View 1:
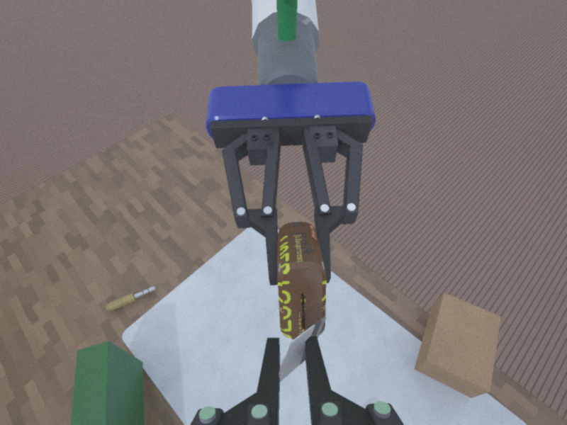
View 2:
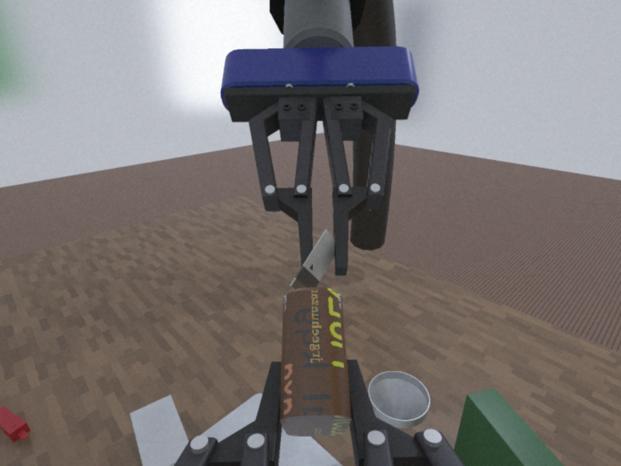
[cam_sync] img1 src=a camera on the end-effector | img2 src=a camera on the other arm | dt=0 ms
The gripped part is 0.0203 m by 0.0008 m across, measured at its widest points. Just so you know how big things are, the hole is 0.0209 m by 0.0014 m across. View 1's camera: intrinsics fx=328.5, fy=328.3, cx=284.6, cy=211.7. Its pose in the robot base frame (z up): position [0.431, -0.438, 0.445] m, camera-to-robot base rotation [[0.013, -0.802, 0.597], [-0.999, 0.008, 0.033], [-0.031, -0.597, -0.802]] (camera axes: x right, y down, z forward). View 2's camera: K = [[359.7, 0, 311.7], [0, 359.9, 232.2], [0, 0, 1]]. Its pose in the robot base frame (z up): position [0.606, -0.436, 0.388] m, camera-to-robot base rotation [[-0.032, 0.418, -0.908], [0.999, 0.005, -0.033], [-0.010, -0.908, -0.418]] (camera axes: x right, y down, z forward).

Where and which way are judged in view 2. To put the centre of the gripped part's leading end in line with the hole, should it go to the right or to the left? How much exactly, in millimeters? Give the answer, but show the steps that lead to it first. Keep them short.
Leading end at (299, 293), hole at (312, 314)
Gap along the axis ≈ 11.8 mm
Pushed straight in, it lands at (299, 318)
Its miss has a component of 12.8 px to the left
Scale that way ≈ 2.39 px/mm
Offset = 12.8 / 2.39 = 5.4 mm
Answer: right, 5.4 mm
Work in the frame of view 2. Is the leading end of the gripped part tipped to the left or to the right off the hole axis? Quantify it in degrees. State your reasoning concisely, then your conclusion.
Leading end at (299, 293)
20 mm back along its center line: (323, 255)
If it were straight, that would be at (299, 254)
The difference has a component of 23.4 px to the right
At about 2.16 px/mm, that's 23.4 / 2.16 = 10.8 mm
Its tail end leans asin(10.8 / 20) = 33° that way, so its leading end points to the left
Answer: left, 33 deg
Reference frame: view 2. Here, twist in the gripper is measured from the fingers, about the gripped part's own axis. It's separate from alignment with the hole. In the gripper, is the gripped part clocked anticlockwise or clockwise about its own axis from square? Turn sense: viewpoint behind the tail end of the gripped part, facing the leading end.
clockwise
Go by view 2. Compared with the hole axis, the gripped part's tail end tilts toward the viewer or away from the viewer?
toward
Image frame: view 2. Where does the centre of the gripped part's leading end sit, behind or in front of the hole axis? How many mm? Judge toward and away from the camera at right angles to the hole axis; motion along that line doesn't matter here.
behind, 3.4 mm
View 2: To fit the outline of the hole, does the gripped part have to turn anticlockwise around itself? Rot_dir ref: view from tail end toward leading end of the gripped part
yes
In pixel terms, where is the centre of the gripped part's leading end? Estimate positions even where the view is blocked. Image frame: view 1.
(317, 336)
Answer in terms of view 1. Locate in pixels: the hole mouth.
(303, 312)
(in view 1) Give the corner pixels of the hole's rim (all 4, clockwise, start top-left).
(301, 294), (304, 293), (305, 329), (302, 329)
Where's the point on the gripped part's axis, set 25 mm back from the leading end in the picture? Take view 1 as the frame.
(286, 361)
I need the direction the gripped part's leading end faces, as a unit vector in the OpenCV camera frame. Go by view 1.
[0.54, -0.06, 0.84]
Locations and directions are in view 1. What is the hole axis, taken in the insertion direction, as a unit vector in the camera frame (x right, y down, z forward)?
[-0.02, -0.41, 0.91]
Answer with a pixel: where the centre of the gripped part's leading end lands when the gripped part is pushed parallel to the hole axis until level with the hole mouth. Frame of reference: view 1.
(315, 317)
